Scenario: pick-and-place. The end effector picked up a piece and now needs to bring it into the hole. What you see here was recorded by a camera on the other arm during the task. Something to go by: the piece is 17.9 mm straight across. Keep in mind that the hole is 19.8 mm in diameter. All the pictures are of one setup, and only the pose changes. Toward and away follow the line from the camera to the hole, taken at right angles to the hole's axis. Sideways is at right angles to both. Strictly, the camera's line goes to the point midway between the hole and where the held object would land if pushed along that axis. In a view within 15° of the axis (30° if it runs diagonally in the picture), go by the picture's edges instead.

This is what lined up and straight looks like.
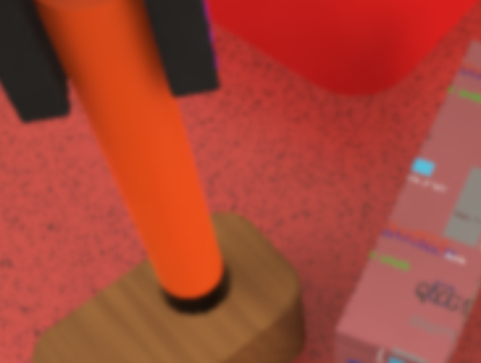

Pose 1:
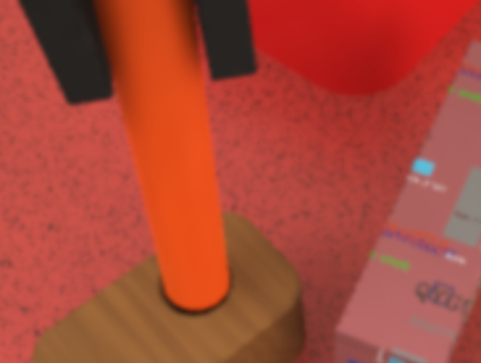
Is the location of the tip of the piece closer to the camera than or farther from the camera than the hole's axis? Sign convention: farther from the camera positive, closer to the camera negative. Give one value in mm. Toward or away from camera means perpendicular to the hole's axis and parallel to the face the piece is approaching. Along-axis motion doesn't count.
-2.1

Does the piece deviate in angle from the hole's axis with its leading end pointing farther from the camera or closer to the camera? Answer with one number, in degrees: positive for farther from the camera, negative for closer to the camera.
-7
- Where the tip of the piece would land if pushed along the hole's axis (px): x=199, y=287

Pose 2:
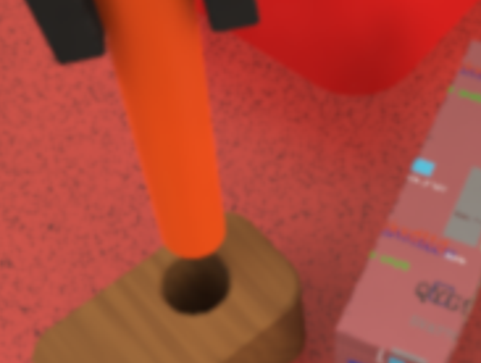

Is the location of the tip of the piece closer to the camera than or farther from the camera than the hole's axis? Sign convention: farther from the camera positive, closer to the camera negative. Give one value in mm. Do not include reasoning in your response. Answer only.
9.2
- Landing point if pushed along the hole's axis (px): x=199, y=251

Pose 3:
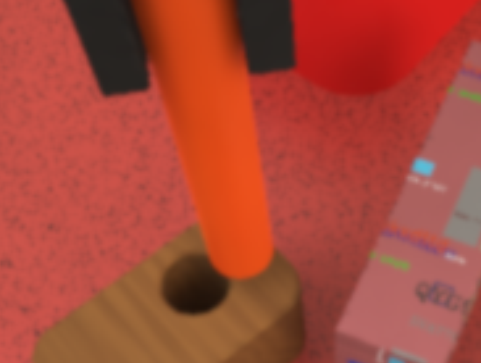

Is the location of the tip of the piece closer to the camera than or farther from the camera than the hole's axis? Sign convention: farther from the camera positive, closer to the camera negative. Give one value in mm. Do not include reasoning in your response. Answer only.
2.0

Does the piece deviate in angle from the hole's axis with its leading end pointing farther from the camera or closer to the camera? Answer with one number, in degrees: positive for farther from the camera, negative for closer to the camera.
0
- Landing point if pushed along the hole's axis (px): x=243, y=262

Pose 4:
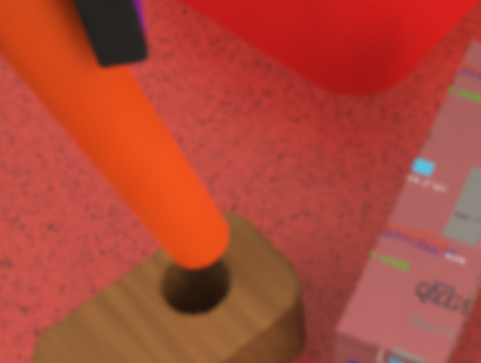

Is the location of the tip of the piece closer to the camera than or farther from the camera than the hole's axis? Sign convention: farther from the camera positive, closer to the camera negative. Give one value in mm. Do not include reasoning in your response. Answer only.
5.3
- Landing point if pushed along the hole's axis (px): x=205, y=261

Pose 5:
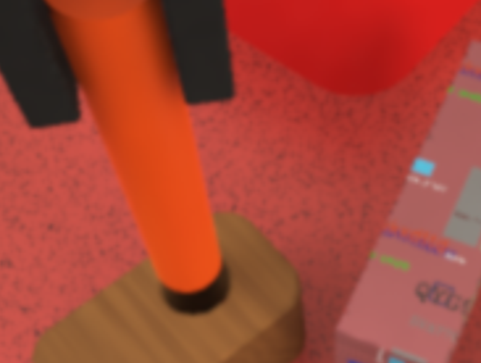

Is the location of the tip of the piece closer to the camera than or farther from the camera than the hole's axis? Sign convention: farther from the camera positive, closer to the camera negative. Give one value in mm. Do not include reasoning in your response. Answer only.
0.2

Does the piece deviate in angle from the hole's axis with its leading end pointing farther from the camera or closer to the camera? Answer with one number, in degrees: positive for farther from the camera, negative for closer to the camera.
4
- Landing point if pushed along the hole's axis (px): x=195, y=281

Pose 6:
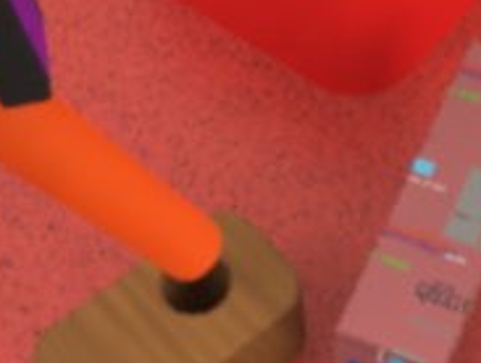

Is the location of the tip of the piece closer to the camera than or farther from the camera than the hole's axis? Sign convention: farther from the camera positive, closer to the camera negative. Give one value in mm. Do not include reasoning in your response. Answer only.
0.2
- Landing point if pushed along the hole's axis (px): x=202, y=278

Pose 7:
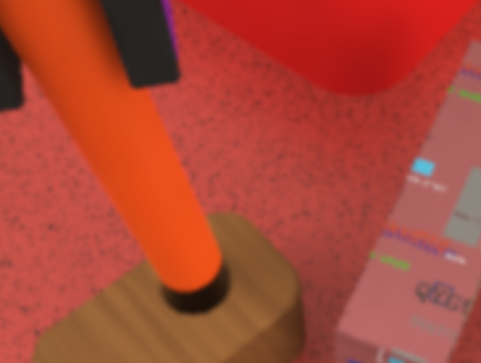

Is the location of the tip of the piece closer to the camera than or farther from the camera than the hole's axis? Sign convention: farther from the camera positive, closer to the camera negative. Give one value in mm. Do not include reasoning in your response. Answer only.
0.5
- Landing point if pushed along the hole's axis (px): x=195, y=280
